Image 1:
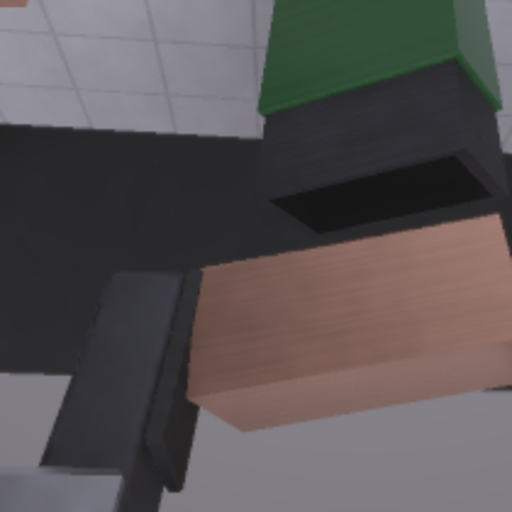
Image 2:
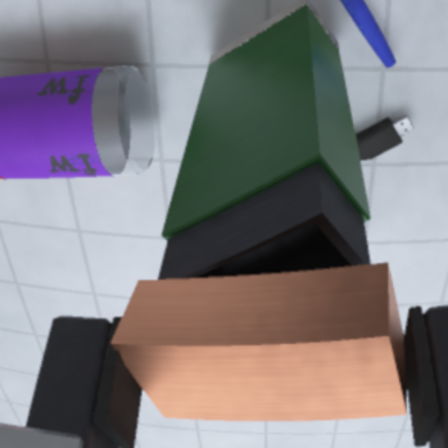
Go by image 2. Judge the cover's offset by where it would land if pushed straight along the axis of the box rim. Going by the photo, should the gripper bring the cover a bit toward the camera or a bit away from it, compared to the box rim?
A bit away from the camera, 2.2 mm.
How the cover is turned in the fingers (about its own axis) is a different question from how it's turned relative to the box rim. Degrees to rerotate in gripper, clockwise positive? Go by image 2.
+10°
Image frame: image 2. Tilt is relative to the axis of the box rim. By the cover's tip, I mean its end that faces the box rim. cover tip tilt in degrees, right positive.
7
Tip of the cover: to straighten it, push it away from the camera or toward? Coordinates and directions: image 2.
Away
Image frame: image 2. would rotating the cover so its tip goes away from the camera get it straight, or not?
yes
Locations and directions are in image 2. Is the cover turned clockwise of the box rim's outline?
Yes.
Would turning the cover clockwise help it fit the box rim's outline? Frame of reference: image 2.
No.
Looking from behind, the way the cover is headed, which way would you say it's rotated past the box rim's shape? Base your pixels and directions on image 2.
Clockwise.
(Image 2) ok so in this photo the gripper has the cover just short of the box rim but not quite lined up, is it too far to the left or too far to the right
too far to the right
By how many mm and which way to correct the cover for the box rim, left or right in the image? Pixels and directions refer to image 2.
2.9 mm left
